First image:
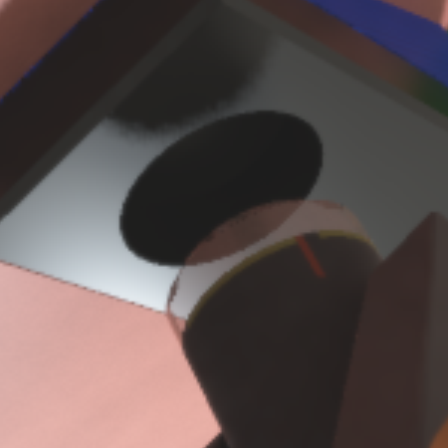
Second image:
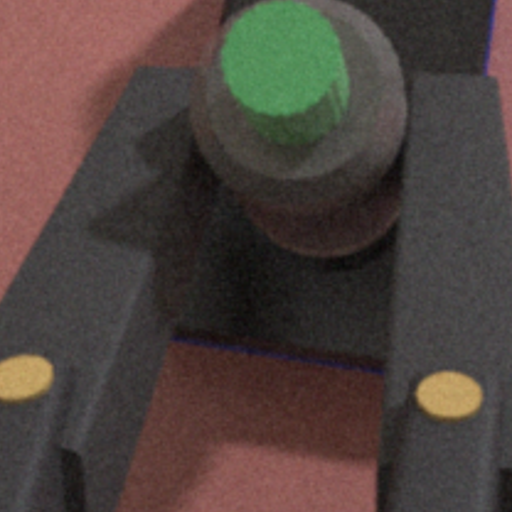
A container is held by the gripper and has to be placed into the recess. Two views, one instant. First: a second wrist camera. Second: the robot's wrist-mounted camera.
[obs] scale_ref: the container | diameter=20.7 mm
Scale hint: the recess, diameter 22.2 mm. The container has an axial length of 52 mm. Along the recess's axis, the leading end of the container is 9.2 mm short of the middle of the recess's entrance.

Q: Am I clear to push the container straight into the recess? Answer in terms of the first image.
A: Yes. It's lined up and straight, so guide it straight in.
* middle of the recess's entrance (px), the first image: [223, 191]
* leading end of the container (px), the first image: [258, 259]
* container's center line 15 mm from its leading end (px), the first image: [323, 378]
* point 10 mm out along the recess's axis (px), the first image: [265, 263]
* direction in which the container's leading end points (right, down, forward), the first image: [-0.47, -0.68, 0.57]
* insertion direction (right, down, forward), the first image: [-0.47, -0.67, 0.57]
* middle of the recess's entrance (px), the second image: [330, 183]
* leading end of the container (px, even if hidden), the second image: [327, 171]
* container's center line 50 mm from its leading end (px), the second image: [283, 62]
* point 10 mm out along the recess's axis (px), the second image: [324, 168]
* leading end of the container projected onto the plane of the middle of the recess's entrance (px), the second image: [333, 185]
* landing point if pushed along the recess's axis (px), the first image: [220, 192]
